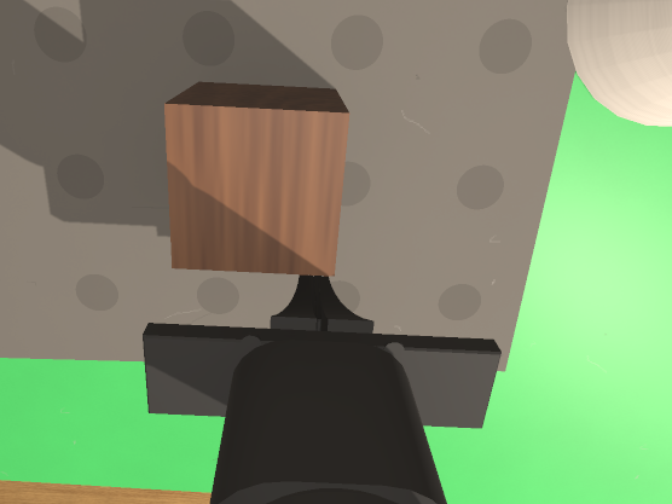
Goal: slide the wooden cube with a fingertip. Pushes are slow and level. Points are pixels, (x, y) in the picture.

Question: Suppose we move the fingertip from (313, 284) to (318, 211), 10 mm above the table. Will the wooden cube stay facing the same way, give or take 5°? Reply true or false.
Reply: false
